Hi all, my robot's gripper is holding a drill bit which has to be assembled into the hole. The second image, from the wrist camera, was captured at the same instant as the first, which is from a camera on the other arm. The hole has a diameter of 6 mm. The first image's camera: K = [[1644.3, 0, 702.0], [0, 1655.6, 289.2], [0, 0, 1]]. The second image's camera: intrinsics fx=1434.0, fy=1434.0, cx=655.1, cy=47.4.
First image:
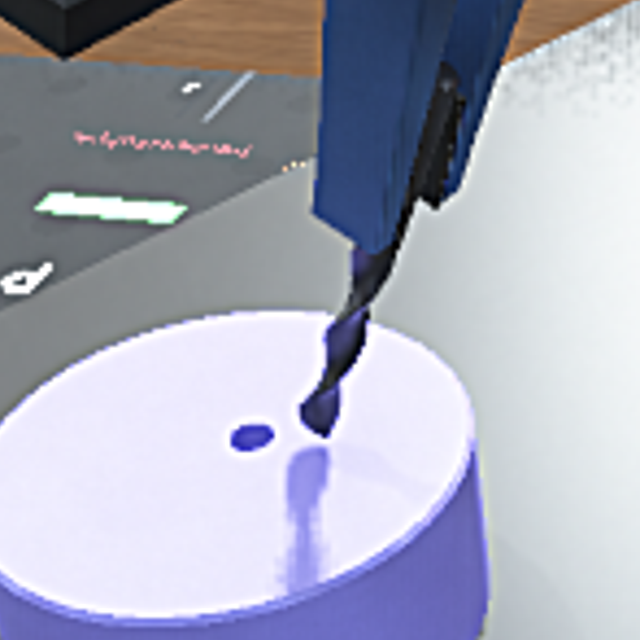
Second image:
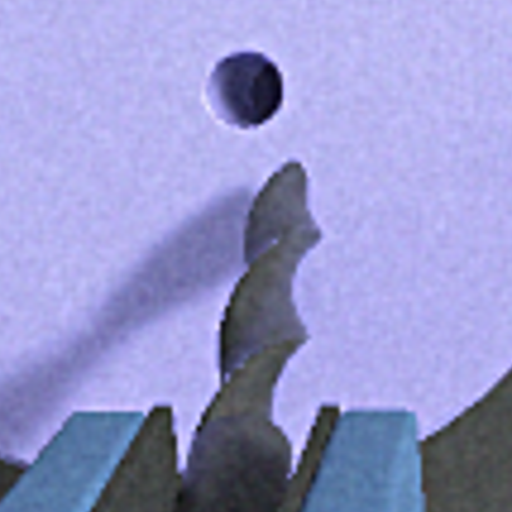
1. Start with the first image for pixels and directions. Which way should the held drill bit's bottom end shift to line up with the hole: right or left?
Left

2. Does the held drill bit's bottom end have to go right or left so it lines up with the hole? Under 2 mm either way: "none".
Left

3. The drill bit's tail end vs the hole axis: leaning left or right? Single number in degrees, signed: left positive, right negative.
-20

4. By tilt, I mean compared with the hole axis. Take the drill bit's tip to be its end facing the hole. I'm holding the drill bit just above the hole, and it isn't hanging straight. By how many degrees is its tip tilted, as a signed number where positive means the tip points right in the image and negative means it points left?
-20°

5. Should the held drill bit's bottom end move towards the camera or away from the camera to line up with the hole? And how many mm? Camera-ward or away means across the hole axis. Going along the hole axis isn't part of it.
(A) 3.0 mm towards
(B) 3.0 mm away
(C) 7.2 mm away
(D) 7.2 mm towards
B

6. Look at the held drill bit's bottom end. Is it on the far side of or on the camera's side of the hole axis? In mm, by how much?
Camera's side, 3.0 mm

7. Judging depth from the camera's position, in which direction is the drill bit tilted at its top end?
Toward the camera's position

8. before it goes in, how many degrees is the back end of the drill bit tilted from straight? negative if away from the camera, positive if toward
+13°
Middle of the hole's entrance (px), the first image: (251, 436)
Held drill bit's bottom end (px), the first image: (313, 424)
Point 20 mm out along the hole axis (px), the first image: (227, 316)
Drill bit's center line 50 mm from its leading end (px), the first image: (413, 142)
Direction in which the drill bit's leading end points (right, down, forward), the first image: [-0.38, 0.73, 0.58]
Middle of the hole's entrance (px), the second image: (243, 90)
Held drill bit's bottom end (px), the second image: (292, 192)
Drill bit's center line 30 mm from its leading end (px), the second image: (248, 415)
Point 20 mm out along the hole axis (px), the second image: (168, 84)
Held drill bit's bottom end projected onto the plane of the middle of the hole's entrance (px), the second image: (298, 191)
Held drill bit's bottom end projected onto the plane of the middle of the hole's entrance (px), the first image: (316, 437)
